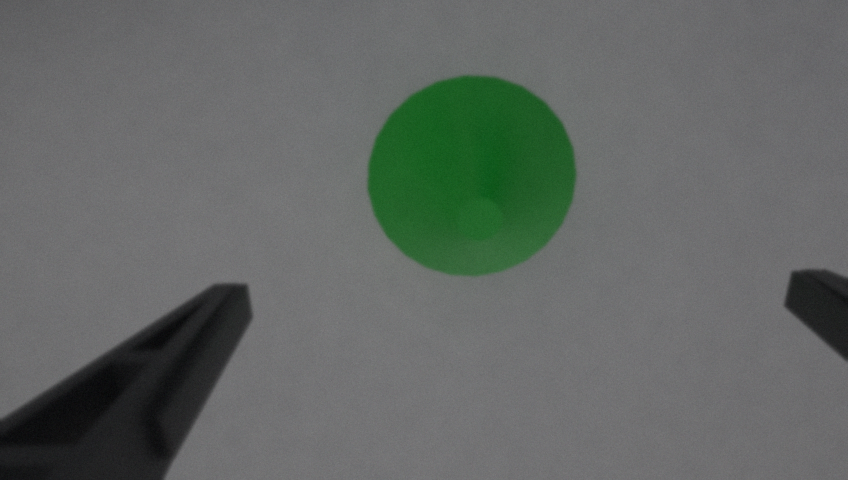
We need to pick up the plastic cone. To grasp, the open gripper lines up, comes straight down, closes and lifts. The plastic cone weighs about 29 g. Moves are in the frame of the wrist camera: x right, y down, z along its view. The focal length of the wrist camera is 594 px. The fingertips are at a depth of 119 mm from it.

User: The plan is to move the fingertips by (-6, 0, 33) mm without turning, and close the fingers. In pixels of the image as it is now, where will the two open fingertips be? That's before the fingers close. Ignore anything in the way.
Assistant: (264, 287) and (683, 277)

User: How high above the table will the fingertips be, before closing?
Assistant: 23 mm

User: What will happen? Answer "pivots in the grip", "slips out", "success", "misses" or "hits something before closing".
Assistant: misses

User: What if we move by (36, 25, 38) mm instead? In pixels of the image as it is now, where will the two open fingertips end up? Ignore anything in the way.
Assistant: (426, 378) and (835, 370)
